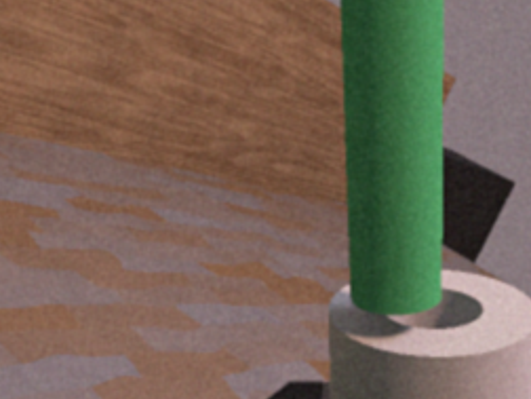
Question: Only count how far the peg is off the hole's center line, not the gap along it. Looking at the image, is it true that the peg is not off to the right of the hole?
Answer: Yes
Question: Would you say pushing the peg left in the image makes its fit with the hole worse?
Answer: Yes
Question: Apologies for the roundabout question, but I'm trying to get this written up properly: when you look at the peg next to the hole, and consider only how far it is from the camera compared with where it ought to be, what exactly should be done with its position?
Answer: Move it farther from the camera
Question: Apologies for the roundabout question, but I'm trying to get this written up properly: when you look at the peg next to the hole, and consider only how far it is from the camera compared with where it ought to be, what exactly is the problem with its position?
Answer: It's too close to the camera
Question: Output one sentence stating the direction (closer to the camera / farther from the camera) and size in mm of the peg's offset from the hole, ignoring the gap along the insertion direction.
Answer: The peg is 4 mm closer to the camera.
